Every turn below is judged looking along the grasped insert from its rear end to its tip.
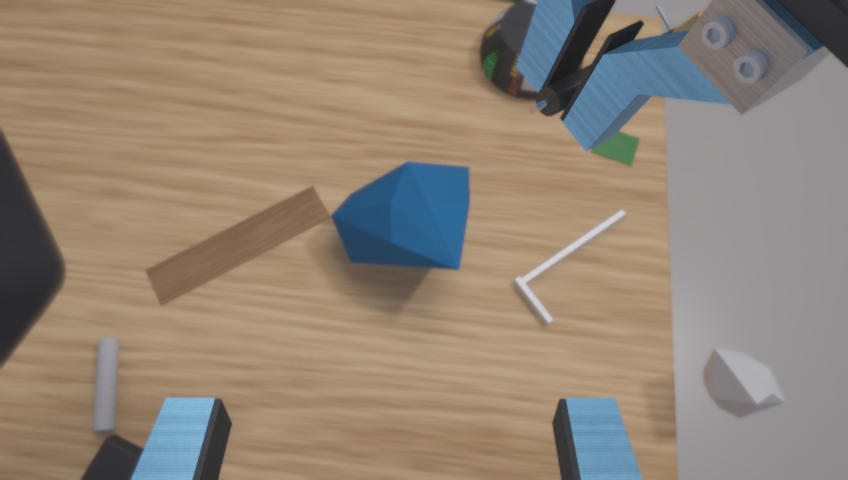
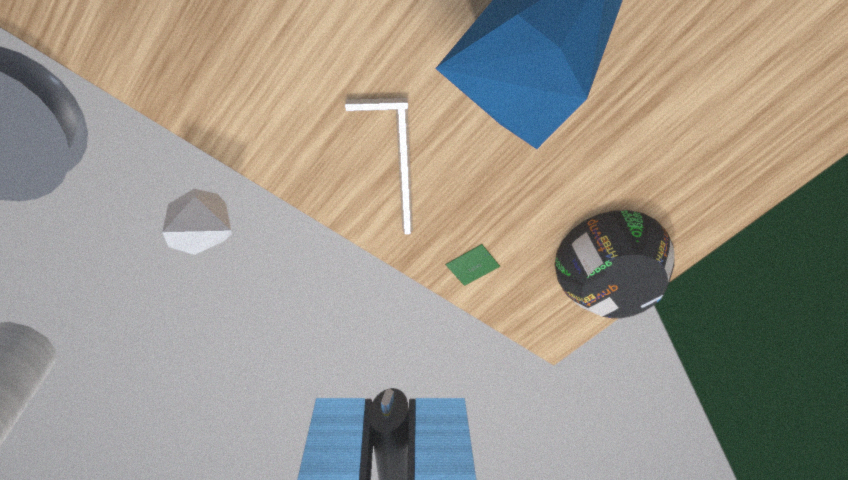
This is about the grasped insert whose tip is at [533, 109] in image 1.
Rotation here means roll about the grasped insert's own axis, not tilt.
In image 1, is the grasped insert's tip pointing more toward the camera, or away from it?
Toward
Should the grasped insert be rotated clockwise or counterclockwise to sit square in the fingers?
Clockwise
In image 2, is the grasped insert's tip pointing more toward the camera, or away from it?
Toward
